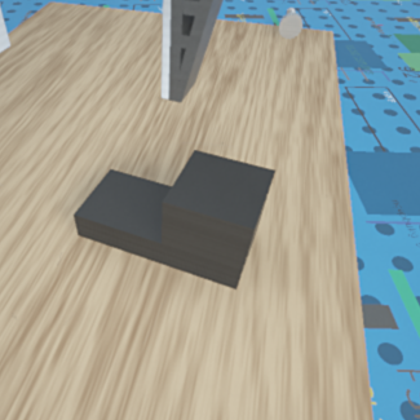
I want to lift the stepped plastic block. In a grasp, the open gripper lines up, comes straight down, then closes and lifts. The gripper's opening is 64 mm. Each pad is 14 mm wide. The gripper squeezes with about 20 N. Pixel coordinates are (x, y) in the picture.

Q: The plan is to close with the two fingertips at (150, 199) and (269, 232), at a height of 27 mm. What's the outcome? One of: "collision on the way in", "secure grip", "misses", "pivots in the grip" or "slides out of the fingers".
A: secure grip
